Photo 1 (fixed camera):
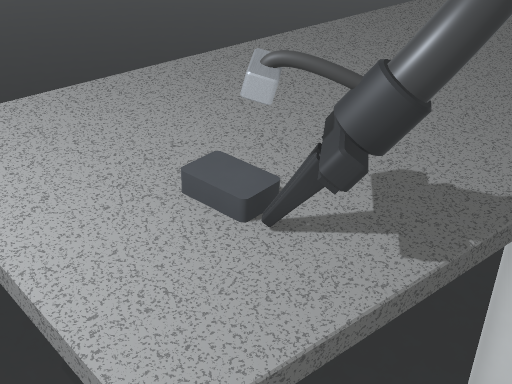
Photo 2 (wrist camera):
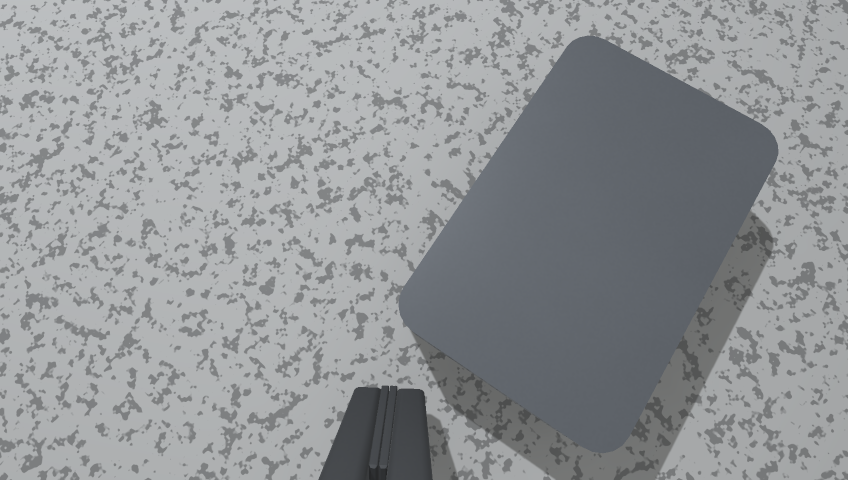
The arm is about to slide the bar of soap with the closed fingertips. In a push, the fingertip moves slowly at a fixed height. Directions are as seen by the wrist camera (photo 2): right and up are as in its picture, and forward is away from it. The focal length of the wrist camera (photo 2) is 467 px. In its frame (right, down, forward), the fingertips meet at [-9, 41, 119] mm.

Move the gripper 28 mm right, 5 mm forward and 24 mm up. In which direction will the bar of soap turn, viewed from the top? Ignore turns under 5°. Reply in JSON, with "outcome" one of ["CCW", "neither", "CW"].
{"outcome": "neither"}
